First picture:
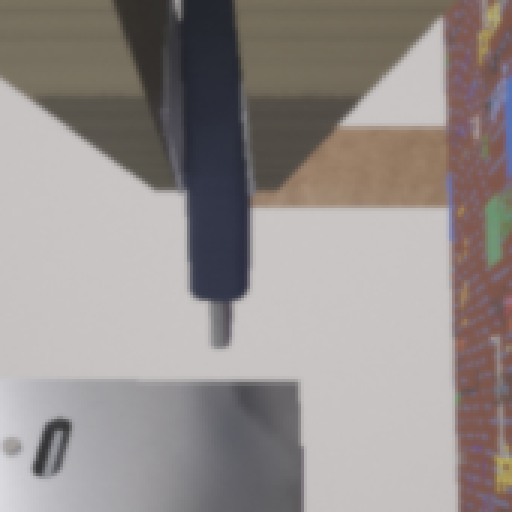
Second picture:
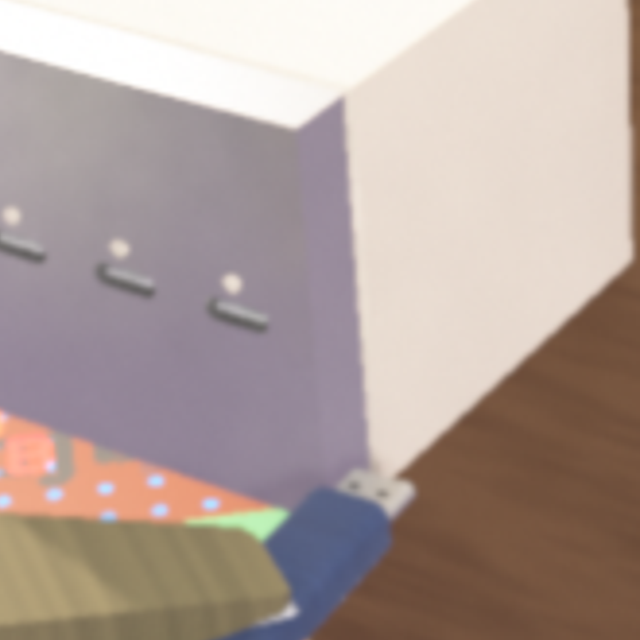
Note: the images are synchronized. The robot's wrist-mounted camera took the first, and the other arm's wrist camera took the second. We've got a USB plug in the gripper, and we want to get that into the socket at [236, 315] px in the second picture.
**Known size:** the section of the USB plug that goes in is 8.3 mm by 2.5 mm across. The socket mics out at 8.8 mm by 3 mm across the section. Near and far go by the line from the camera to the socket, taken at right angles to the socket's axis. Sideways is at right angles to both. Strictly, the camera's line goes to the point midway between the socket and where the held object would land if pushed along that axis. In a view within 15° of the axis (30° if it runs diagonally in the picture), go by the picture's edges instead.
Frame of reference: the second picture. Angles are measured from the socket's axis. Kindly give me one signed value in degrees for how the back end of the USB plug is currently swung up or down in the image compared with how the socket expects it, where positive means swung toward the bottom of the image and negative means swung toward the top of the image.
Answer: +3°
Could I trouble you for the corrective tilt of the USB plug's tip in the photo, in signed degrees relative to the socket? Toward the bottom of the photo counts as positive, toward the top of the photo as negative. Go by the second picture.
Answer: +3°
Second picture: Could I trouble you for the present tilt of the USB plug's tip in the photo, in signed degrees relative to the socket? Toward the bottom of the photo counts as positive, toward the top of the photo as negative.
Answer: -3°
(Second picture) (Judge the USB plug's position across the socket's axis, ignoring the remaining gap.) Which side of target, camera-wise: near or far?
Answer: Near.
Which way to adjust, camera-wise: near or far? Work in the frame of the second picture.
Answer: Far.
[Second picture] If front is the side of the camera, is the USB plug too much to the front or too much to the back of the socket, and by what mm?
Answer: Too much to the front, 1 mm.
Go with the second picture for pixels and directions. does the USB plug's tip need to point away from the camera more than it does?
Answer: no
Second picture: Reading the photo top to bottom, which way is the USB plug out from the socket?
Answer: Toward the bottom
